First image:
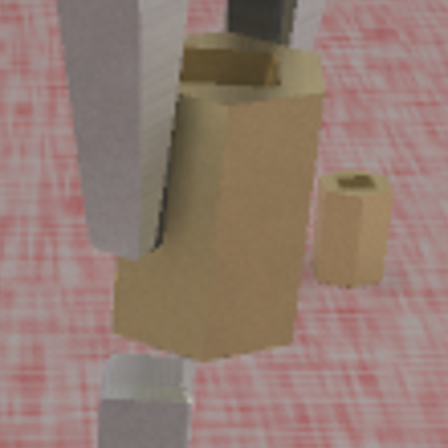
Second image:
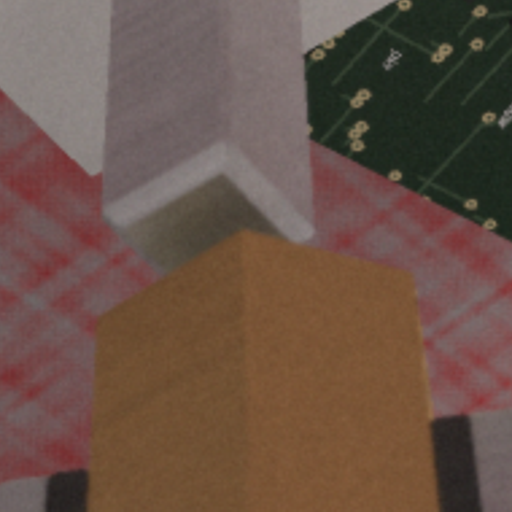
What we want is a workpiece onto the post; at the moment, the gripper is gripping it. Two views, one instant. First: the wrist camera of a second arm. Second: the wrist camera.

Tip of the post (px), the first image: [148, 370]
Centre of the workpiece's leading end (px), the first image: [201, 318]
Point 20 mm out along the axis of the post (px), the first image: [158, 181]
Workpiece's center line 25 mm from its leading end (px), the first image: [225, 72]
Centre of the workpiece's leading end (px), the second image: [268, 353]
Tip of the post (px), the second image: [208, 237]
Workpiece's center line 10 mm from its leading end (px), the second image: [272, 492]
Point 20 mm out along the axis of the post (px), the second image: [210, 503]
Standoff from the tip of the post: 0.58 cm
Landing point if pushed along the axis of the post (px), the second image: [265, 282]
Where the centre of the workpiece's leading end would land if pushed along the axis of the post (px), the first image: [197, 370]
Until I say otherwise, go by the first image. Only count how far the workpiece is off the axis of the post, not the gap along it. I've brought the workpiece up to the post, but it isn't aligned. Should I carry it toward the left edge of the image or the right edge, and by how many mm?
The left edge, 5.1 mm
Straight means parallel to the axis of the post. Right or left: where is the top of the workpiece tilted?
right
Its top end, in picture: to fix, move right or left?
left
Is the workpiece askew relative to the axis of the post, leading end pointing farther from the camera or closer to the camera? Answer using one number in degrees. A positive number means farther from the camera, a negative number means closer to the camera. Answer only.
1
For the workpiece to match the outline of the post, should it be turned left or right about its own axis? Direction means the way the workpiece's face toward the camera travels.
Left
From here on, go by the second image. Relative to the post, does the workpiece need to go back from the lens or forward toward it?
Forward toward the lens, 3.9 mm.
